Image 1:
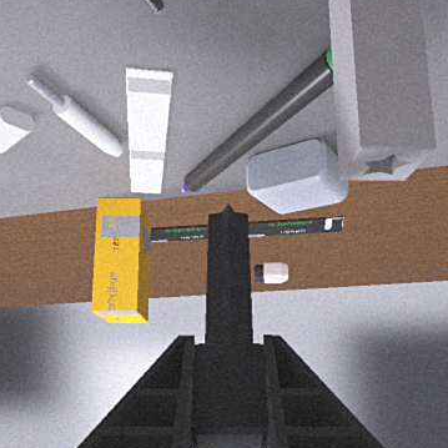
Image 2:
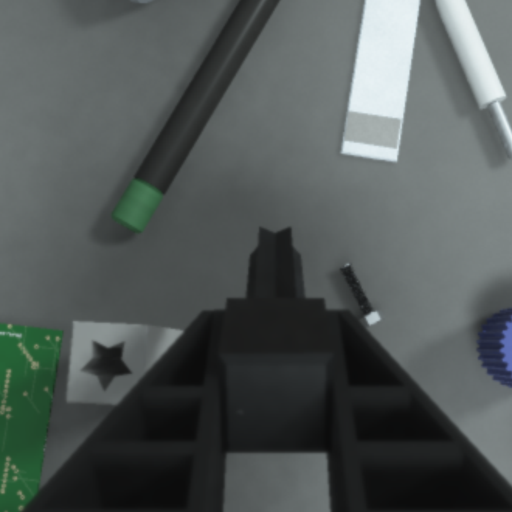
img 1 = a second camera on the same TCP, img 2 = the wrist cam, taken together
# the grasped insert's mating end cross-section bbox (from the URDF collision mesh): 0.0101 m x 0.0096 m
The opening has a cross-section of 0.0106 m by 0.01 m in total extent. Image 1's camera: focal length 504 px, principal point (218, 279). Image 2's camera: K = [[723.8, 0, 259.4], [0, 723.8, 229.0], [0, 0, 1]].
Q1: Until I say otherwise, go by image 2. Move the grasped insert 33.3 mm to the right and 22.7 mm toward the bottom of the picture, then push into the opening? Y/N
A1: No. That move goes the wrong way. Tilt the grasped insert's back end 26 degrees toward the top of the picture, pivoting on its tip. Roll it 3 degrees clockwise, as seen from its back end. Shift the grasped insert 33.3 mm to the left and 22.7 mm toward the bottom of the picture. Then slide it straight in.
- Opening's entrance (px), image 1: (384, 165)
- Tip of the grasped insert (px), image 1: (228, 218)
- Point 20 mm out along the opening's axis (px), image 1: (392, 256)
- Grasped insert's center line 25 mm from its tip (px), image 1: (228, 295)
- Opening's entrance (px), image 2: (106, 363)
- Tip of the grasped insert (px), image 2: (275, 246)
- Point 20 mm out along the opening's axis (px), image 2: (79, 366)
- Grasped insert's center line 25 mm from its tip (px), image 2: (275, 295)
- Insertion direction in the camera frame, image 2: [0.02, 0.16, 0.99]
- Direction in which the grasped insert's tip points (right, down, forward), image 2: [0.02, -0.30, 0.95]
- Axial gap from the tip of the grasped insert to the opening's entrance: 3.3 mm
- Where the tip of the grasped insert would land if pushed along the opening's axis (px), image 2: (275, 248)
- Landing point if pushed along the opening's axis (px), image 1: (228, 205)
